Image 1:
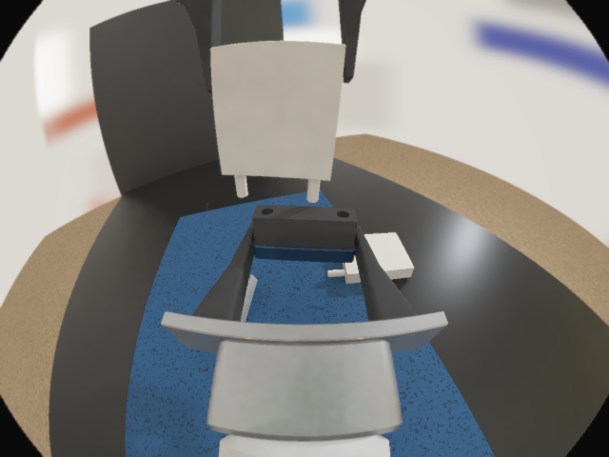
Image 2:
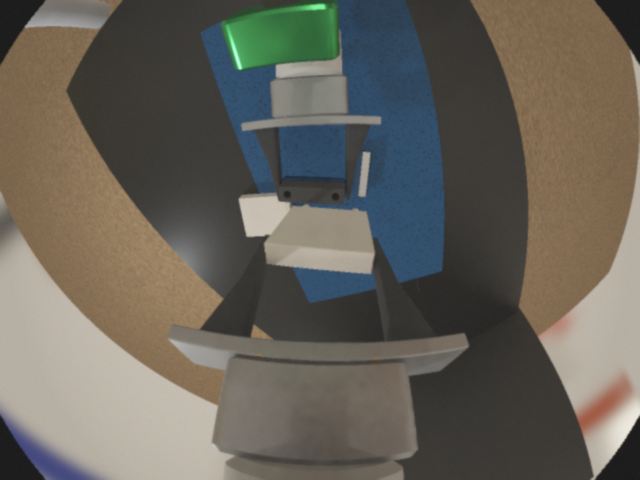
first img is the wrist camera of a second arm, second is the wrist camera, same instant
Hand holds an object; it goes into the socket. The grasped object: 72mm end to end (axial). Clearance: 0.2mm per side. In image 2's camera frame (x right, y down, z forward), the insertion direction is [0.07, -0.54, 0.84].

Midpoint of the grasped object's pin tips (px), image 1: x=276, y=197
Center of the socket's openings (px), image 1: x=304, y=212
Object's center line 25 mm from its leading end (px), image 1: x=275, y=150
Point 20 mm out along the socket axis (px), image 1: x=304, y=171
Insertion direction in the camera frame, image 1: [-0.01, 0.83, 0.56]
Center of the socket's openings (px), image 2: x=311, y=195
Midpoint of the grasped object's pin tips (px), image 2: x=330, y=209
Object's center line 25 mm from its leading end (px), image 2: x=327, y=221
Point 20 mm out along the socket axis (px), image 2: x=308, y=206
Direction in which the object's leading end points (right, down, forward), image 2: [0.12, -0.43, 0.89]
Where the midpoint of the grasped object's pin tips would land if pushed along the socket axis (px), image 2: x=330, y=208
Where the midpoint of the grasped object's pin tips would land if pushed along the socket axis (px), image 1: x=277, y=202
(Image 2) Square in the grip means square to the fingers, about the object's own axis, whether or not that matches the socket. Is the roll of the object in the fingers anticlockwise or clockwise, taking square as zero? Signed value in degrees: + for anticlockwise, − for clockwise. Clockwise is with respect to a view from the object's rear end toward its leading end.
-1
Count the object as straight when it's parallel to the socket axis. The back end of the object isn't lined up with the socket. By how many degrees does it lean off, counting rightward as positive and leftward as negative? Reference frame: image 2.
-4°
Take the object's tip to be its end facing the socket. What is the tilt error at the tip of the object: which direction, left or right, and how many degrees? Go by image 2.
Right, 4°
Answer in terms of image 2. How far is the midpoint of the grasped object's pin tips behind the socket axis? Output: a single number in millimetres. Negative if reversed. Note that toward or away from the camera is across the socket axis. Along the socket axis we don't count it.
+7.3
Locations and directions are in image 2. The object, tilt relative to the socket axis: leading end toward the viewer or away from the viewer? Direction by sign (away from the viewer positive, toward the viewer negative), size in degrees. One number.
+6
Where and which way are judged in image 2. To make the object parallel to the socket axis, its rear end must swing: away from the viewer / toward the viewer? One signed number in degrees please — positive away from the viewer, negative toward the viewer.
+6
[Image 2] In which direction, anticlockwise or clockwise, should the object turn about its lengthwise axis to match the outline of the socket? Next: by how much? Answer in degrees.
0°
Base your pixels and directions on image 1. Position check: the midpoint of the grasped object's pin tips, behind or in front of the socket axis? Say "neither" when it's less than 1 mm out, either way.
Behind
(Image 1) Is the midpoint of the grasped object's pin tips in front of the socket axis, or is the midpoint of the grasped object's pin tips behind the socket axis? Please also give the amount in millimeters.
11.1 mm behind
